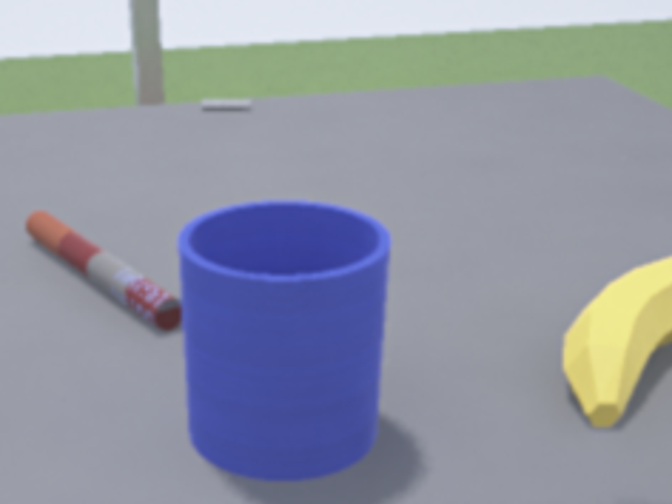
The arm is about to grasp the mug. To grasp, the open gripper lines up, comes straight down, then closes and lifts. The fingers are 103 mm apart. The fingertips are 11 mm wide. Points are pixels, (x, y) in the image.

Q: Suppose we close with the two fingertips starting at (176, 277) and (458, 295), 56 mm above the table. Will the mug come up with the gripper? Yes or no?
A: Yes
